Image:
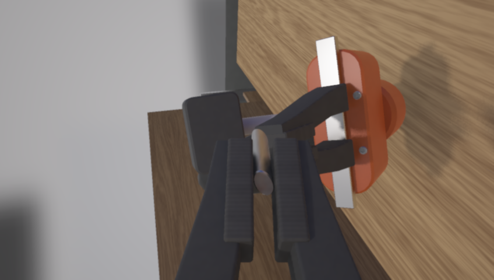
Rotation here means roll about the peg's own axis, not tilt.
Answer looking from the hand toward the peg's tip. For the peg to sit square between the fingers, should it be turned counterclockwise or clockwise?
clockwise
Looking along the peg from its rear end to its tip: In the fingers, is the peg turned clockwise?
no
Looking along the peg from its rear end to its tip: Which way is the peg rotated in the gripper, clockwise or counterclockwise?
counterclockwise
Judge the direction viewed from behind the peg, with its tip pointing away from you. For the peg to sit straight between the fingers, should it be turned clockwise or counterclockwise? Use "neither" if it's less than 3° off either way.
clockwise
